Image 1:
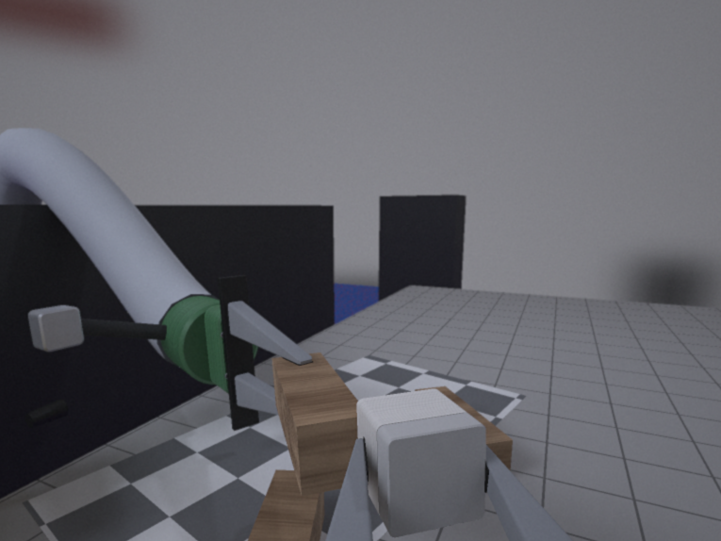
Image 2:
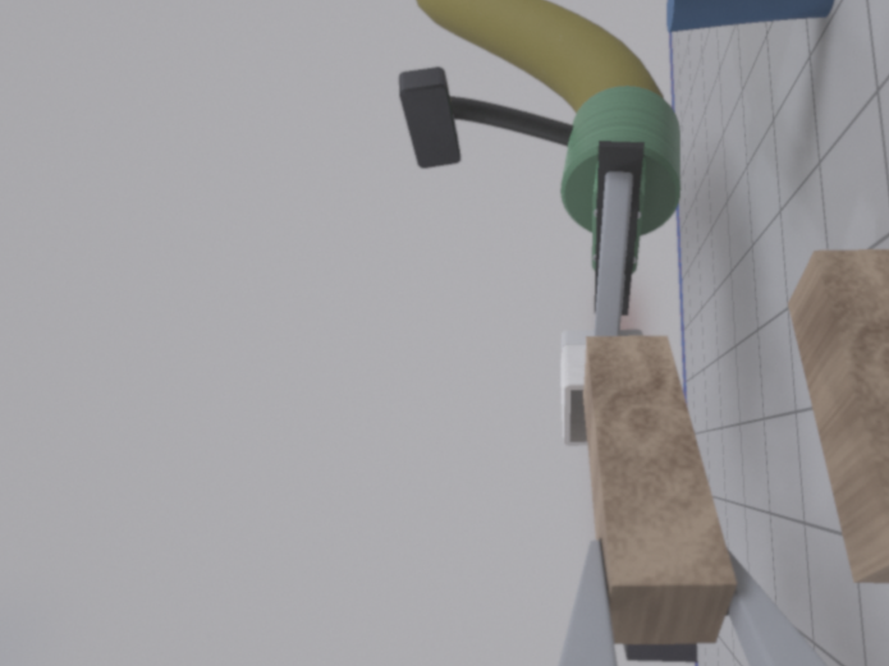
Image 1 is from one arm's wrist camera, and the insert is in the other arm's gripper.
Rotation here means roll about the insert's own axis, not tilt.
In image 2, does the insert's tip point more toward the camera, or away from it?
Away
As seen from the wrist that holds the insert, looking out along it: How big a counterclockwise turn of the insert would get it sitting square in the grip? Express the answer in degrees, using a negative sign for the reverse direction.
0
